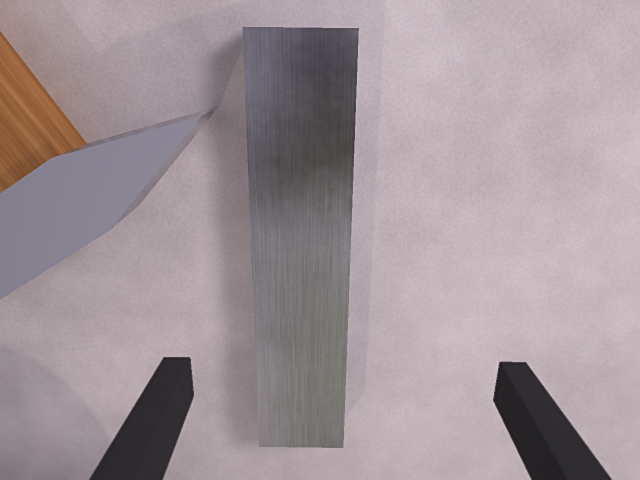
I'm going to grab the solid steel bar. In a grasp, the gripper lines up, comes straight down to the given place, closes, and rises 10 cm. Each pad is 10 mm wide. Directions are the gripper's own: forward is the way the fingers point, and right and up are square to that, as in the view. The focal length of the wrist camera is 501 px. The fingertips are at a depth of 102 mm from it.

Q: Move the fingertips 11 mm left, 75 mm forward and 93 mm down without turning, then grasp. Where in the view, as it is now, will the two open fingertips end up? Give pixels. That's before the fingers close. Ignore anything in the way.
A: (227, 455) and (378, 457)

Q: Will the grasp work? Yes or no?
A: No
